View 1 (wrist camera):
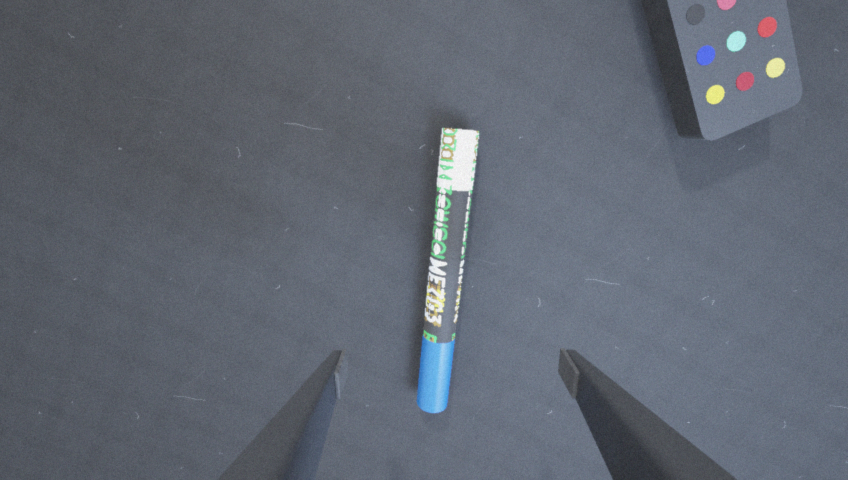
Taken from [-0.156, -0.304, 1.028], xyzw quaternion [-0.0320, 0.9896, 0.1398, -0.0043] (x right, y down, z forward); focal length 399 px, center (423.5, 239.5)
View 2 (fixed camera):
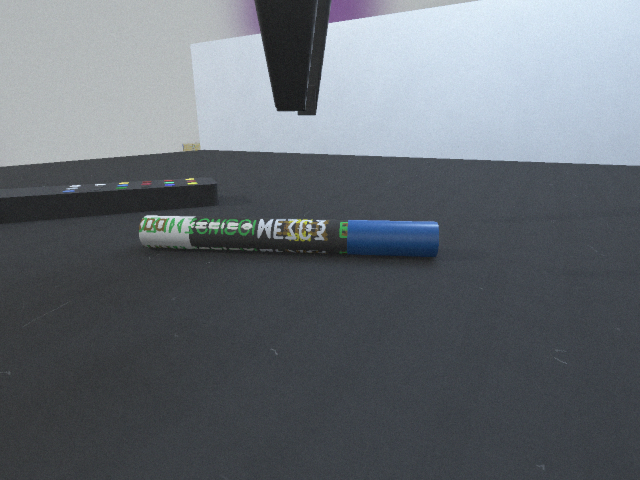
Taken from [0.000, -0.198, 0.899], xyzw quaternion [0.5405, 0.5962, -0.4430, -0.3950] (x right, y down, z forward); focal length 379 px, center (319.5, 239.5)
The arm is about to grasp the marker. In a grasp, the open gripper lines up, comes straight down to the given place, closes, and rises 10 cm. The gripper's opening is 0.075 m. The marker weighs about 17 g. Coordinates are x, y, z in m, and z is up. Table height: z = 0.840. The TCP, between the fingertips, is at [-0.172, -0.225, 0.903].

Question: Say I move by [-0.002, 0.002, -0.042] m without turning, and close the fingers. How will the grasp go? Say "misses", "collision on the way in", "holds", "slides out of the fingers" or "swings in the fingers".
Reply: misses

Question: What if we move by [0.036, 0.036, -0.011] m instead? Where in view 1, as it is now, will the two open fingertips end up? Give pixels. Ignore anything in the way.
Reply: [262, 418] and [448, 417]

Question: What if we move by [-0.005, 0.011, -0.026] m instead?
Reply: [369, 347] and [545, 346]

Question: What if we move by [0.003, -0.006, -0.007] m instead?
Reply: [343, 335] and [547, 334]

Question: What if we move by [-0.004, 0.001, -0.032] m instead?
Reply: [369, 319] and [542, 319]

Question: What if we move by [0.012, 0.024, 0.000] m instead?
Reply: [314, 414] and [516, 413]

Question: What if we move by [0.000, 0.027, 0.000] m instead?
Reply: [346, 423] and [547, 422]
